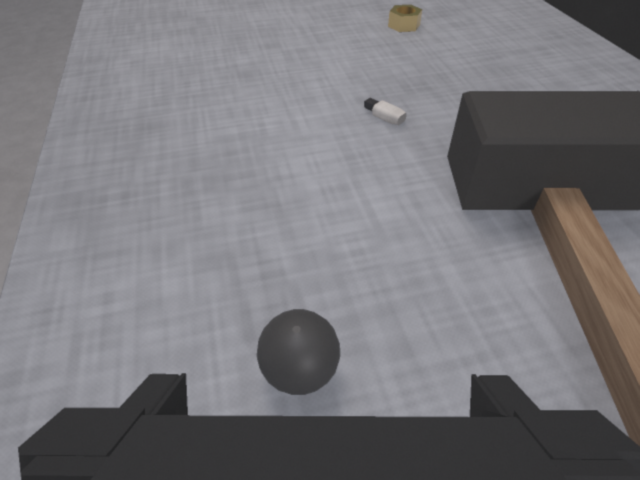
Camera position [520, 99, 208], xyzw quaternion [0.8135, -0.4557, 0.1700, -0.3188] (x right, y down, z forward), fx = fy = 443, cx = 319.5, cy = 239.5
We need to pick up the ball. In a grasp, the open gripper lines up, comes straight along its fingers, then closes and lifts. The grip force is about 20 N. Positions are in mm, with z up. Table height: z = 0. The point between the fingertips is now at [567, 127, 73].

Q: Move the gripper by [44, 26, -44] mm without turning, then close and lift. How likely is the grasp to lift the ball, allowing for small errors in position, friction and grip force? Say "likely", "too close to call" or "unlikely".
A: likely

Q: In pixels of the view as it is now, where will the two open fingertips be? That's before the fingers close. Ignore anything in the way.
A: [235, 330] and [423, 330]

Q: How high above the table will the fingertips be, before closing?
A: 29 mm

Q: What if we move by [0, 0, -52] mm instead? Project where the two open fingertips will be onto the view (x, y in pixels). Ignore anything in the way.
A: [218, 453] and [438, 455]
